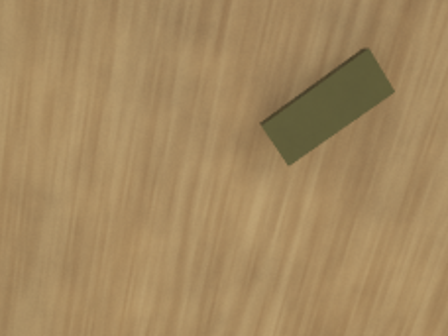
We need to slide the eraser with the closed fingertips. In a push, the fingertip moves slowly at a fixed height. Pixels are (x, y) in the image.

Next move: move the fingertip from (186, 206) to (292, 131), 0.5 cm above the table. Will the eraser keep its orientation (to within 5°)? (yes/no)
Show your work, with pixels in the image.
In the image, it goes mostly right.
The center of mass is at (325, 108).
The push's line passes through the center of mass.
Pushing right, through the center of mass, slides it with almost no turn.
Answer: yes
